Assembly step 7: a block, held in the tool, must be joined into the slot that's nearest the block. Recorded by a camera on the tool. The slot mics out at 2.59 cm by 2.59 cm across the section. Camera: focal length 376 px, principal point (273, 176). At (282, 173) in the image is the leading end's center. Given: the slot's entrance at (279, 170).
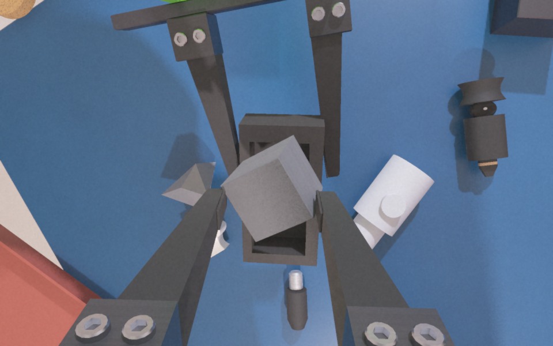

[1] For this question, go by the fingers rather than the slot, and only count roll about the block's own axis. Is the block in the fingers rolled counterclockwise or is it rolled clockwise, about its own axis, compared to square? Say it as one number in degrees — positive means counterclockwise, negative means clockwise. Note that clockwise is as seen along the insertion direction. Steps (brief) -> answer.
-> Across its leading end, its midline runs from (267, 148) to (297, 198)
Square in the fingers, that would run from (283, 145) to (281, 200)
So it's rolled about 32° counterclockwise
Answer: 32
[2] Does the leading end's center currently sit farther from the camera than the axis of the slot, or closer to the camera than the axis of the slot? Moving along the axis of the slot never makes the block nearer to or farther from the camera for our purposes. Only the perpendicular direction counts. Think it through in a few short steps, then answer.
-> Leading end at (282, 173), slot at (279, 170)
Gap along the axis ≈ 11.2 mm
Pushed straight in, it lands at (284, 163)
Its miss has a component of 8.1 px closer to the camera
Scale that way ≈ 2.13 px/mm
Offset = 8.1 / 2.13 = 3.8 mm
Answer: closer
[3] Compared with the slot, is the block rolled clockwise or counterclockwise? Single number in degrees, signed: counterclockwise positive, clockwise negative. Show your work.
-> Across its leading end, its midline runs from (267, 148) to (297, 198)
Matched to the slot, that would run from (283, 145) to (282, 200)
So it's rolled about 31° counterclockwise
Answer: 31
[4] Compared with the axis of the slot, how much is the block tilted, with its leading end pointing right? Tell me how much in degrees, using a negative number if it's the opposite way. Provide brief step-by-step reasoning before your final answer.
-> Leading end at (282, 173)
20 mm back along its center line: (271, 193)
If it were straight, that would be at (278, 195)
The difference has a component of 7.8 px left
At about 2.79 px/mm, that's 7.8 / 2.79 = 2.8 mm
Its back end leans asin(2.8 / 20) = 8° that way, so its leading end points right
Answer: 8
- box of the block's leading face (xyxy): [243, 134, 323, 209]
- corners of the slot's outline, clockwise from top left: (249, 141), (310, 143), (307, 198), (250, 196)
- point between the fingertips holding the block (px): (271, 197)
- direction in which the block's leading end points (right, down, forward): [0.23, -0.37, 0.90]
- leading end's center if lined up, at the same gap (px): (277, 181)
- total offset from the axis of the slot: 4.1 mm
